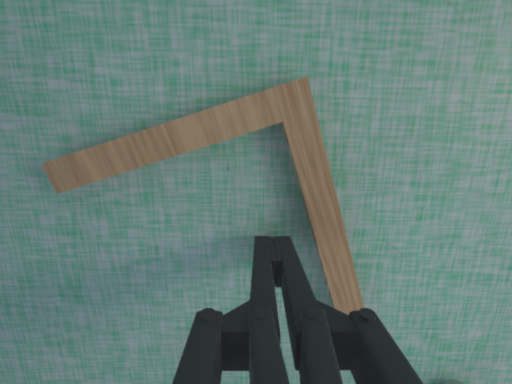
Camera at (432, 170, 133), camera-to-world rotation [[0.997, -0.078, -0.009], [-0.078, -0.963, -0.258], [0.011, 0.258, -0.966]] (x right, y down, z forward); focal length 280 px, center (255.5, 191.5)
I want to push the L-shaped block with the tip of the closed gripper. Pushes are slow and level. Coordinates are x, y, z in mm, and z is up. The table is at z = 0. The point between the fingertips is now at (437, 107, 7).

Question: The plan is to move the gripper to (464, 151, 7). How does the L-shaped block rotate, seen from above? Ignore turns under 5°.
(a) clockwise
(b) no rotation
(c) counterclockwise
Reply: c

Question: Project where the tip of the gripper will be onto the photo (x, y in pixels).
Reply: (325, 155)
